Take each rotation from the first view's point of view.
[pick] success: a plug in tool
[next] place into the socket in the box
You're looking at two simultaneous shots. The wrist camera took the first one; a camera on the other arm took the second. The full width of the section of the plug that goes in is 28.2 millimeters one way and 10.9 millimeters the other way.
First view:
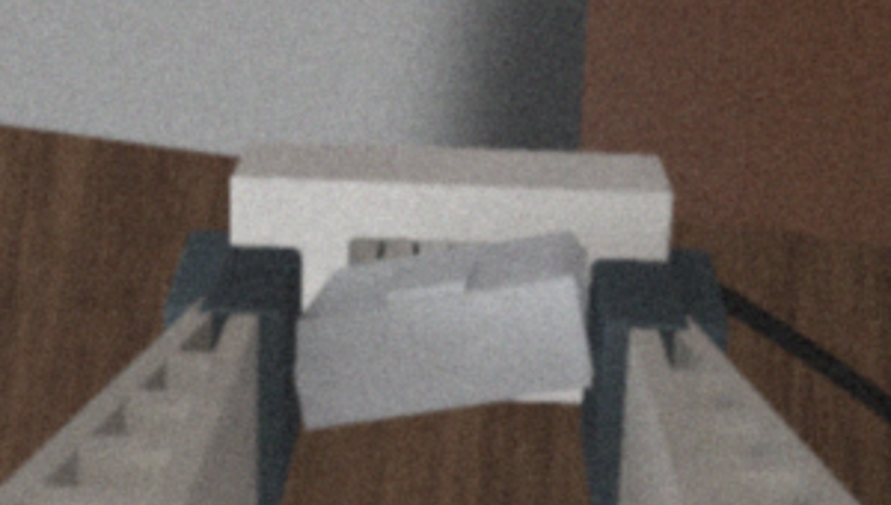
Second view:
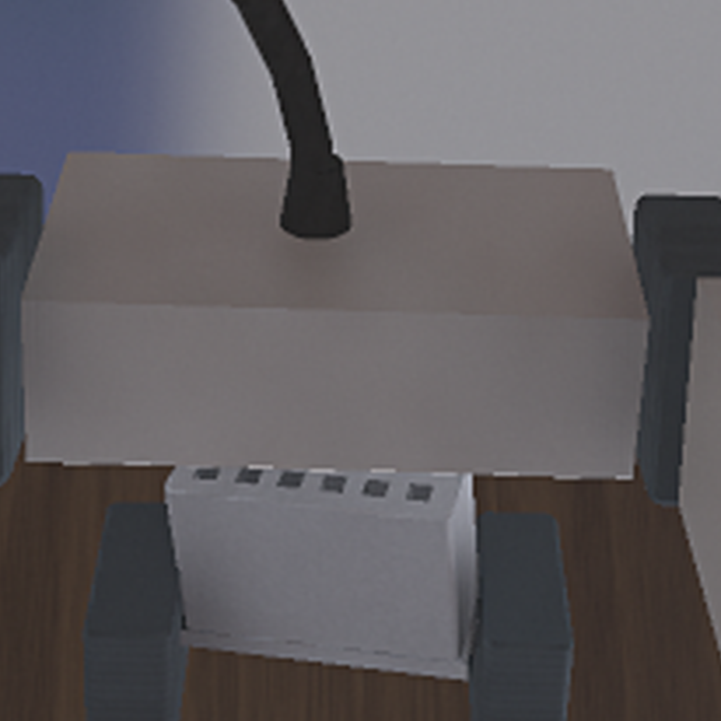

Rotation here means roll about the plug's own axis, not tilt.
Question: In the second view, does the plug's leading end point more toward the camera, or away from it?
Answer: toward

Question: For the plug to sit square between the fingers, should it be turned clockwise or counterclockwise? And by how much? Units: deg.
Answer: clockwise, 14°

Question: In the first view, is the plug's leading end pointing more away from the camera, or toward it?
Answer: away
